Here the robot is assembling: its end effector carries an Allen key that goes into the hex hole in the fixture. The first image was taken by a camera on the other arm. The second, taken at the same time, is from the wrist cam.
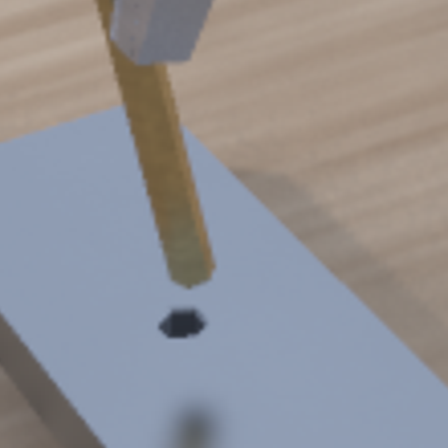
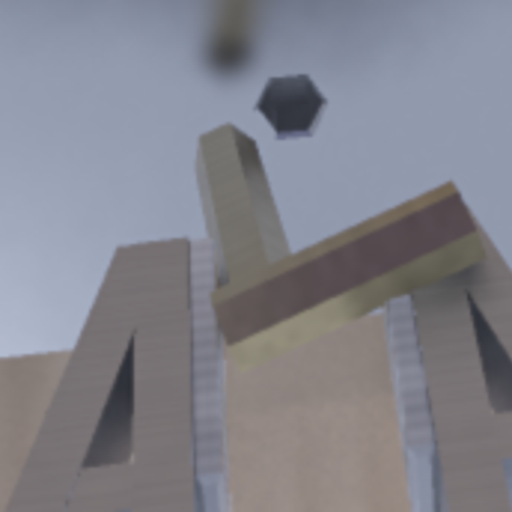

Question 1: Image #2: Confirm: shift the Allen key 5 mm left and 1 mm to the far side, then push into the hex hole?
Not yet. That move goes the wrong way. Swing the Allen key's rear end 4.3° left and 9.5° to the far side, pivoting on its tip. Twist it 16.9° clockwise, as seen from its rear end. Move the Allen key 5 mm right and 1 mm to the far side. Then slide it straight in.
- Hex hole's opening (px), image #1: x=181, y=322
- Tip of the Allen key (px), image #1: x=193, y=276
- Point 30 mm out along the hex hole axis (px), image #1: x=172, y=64
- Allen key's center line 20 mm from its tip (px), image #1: x=149, y=102
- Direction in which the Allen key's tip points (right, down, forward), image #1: [0.23, 0.70, 0.68]
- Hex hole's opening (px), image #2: x=290, y=107
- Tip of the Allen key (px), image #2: x=224, y=153
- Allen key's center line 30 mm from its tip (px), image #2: x=258, y=285
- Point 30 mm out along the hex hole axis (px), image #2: x=301, y=298
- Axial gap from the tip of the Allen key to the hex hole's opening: 9 mm
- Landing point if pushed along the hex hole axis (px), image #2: x=226, y=103
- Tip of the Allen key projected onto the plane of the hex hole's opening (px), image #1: x=196, y=349
